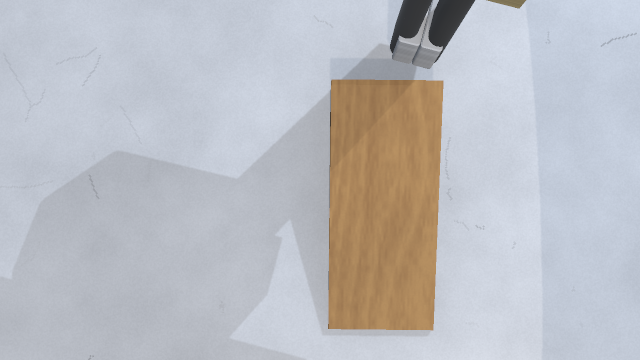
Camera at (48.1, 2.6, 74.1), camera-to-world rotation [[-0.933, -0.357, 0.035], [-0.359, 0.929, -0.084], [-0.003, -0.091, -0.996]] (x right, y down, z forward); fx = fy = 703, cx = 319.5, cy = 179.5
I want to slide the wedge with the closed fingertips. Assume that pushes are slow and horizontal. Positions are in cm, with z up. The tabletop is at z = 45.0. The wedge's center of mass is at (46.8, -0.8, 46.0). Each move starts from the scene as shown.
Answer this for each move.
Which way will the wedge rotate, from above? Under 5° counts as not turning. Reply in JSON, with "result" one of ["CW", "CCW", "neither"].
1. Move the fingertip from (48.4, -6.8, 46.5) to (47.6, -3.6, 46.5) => {"result": "neither"}
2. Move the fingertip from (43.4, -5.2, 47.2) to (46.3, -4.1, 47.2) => {"result": "CCW"}
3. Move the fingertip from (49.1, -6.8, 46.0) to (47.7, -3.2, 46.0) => {"result": "neither"}
